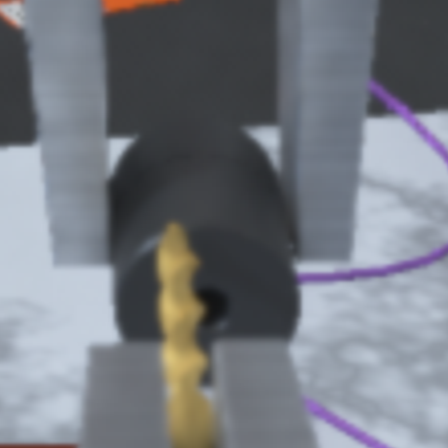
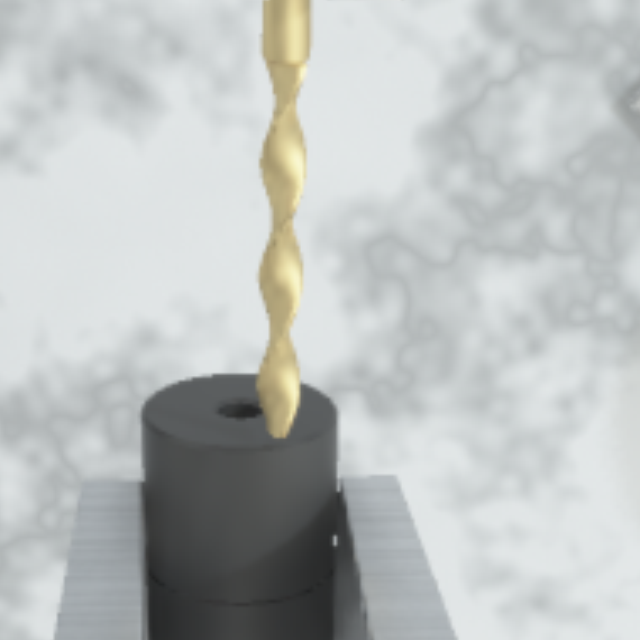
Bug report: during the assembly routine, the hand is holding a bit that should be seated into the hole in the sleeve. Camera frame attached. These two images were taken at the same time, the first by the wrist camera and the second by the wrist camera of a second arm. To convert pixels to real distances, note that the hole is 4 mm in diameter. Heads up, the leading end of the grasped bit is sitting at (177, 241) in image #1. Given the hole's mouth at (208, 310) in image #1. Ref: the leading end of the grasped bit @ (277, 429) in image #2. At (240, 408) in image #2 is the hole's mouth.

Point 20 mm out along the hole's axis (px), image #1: (221, 423)
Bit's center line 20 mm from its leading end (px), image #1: (184, 347)
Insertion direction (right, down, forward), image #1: [-0.12, -0.59, 0.80]
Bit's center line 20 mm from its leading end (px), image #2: (282, 192)
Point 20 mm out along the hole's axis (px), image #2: (238, 179)
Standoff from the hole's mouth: 1.2 mm
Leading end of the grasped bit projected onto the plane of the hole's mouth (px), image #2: (277, 442)
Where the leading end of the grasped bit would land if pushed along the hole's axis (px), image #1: (176, 235)
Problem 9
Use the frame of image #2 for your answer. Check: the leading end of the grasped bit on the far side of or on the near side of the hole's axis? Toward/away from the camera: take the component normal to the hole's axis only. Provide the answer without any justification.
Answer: Near side
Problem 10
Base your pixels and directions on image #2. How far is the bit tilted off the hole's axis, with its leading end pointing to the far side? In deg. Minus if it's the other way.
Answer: 1
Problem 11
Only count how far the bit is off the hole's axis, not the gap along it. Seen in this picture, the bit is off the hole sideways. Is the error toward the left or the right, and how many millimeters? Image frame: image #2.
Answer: Toward the right, 3.2 mm
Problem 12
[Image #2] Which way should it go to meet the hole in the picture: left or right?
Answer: Left
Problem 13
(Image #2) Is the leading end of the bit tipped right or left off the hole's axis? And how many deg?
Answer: 1° left
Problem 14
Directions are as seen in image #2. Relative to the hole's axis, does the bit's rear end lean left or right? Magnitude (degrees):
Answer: 1° right
